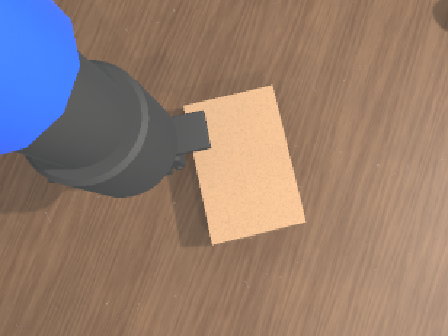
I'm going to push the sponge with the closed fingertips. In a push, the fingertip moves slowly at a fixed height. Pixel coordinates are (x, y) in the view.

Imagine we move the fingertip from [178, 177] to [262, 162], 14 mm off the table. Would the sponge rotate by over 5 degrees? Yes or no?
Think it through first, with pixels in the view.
In the view, it goes mostly right.
The center of mass is at [245, 165].
The push's line passes through the center of mass.
Pushing right, through the center of mass, slides it with almost no turn.
Answer: No
